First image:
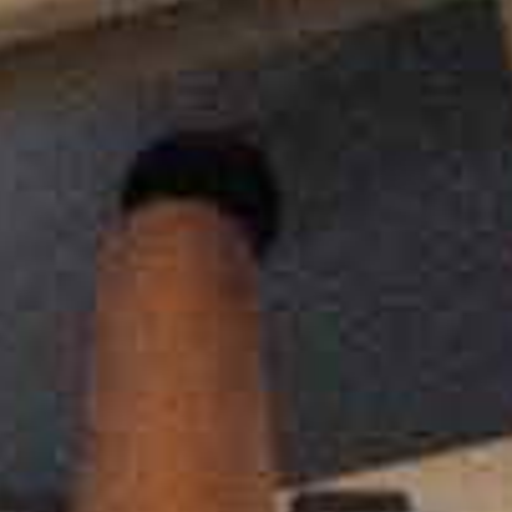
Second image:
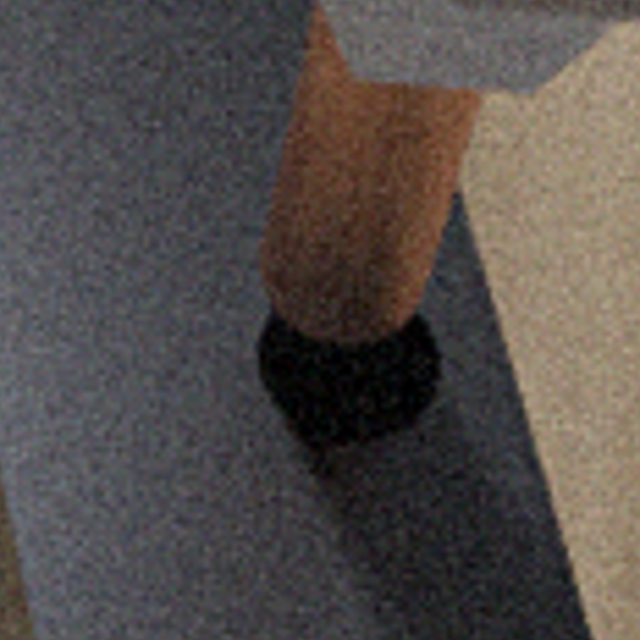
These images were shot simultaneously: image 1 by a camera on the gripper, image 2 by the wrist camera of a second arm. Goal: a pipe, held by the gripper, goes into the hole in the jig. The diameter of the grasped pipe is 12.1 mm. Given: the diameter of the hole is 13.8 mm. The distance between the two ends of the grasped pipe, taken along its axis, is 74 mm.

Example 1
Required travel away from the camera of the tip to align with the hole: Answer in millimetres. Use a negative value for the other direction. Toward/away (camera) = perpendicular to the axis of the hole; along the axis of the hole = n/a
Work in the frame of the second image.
-1.4
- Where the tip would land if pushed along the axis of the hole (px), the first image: x=180, y=227
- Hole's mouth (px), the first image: x=202, y=207
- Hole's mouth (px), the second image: x=349, y=359
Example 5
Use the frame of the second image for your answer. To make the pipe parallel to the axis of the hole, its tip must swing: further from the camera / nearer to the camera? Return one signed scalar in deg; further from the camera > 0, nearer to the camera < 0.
-1
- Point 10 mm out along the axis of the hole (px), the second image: x=365, y=296
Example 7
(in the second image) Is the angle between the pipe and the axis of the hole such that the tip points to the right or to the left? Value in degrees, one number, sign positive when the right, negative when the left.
0
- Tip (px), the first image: x=177, y=272
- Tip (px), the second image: x=342, y=267
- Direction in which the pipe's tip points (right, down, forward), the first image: [0.00, -0.30, 0.95]
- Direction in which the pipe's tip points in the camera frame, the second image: [-0.08, 0.54, 0.84]
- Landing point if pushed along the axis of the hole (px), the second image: x=325, y=336
